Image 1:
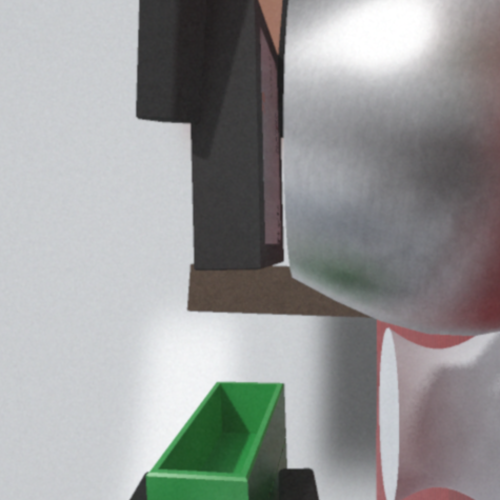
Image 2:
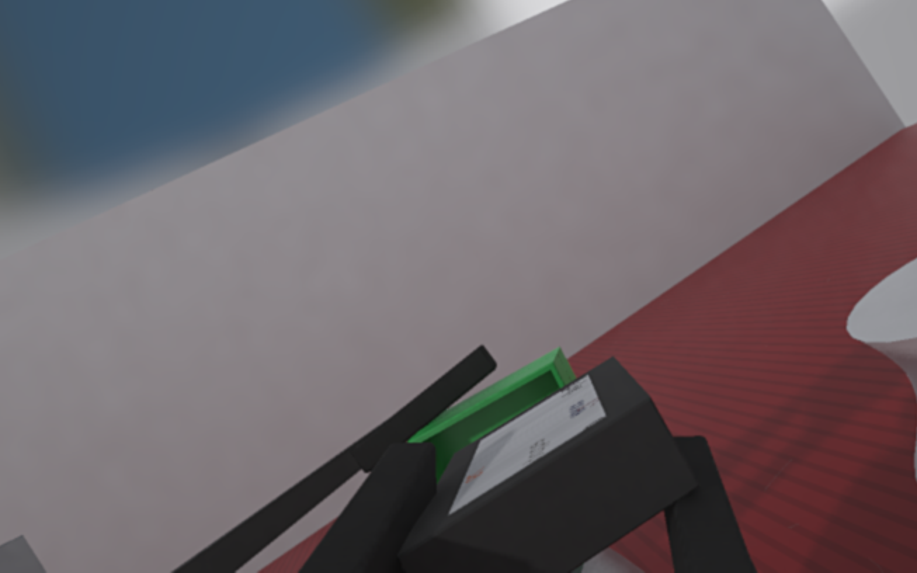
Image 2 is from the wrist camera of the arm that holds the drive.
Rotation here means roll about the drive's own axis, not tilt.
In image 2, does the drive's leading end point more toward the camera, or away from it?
away

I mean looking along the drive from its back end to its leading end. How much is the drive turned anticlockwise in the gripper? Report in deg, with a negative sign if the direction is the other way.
29
